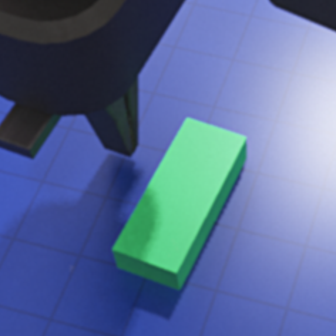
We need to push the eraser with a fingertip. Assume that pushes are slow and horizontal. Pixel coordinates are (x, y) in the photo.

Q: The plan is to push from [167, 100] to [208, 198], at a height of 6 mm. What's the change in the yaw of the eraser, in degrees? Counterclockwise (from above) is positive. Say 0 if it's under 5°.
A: -43

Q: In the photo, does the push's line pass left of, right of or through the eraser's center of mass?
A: Right of it

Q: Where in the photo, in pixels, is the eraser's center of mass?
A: [183, 200]

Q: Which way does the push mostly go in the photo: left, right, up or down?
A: down
